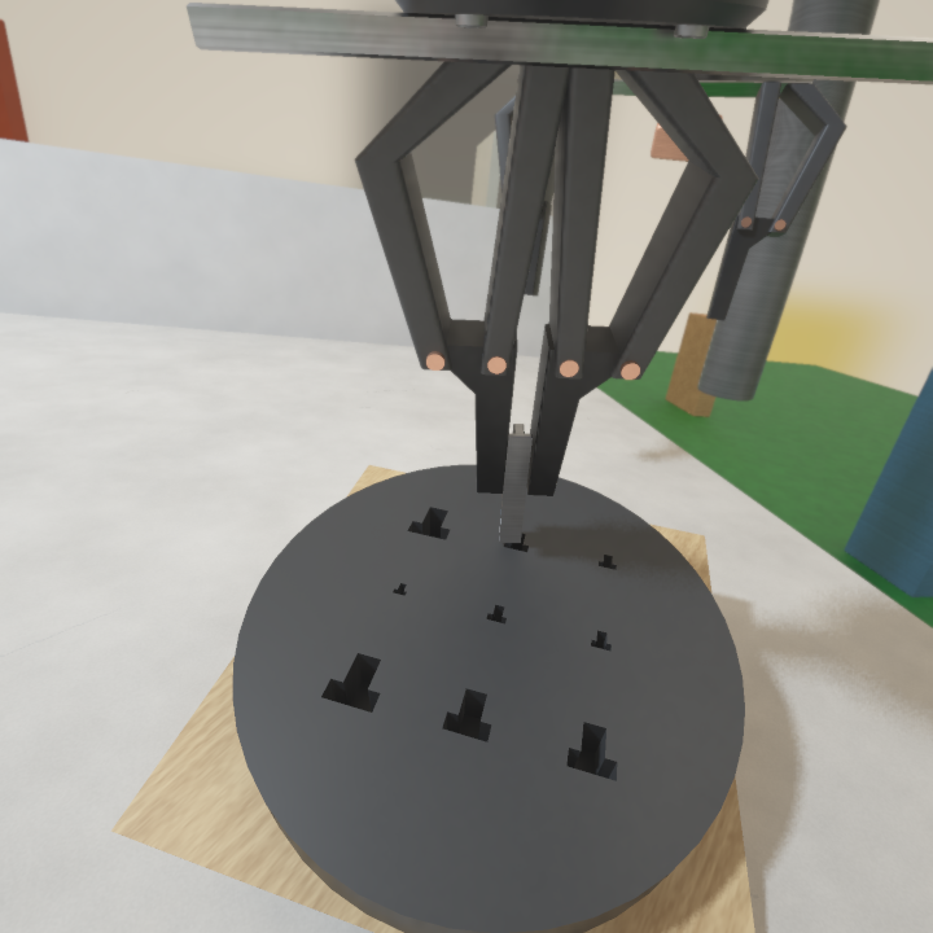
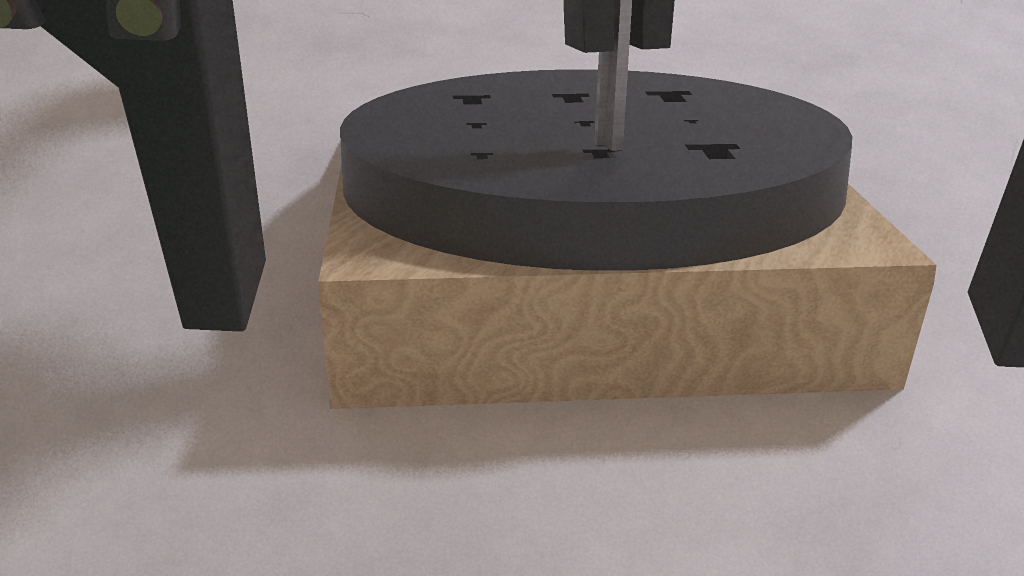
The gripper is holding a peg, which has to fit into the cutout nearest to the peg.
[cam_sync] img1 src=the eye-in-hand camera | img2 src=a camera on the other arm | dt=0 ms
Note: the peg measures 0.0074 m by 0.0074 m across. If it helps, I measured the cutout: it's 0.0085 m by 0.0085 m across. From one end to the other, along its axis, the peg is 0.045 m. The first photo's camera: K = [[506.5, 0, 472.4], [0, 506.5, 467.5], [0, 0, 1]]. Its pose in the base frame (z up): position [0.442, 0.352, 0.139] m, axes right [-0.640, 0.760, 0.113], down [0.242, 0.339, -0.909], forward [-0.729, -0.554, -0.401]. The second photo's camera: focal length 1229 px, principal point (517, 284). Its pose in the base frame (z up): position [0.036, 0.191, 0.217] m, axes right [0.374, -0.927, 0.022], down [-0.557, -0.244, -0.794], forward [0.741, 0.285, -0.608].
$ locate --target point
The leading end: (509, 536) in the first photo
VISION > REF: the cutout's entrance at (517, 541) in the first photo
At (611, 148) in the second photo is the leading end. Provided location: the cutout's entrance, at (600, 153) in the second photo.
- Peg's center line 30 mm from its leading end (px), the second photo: (618, 35)
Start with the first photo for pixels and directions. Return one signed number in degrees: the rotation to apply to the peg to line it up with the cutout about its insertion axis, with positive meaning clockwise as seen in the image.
14
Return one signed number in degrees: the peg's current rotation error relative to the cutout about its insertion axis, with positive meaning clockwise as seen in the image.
-14
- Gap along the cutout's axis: 1.5 mm
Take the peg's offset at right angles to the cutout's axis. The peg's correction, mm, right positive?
3.2 mm
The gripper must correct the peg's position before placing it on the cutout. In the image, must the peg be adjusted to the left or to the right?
To the right
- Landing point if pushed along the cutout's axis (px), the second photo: (611, 153)
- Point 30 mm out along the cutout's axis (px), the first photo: (527, 475)
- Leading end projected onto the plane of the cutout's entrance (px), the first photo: (509, 539)
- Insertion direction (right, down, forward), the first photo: [-0.05, 0.78, 0.63]
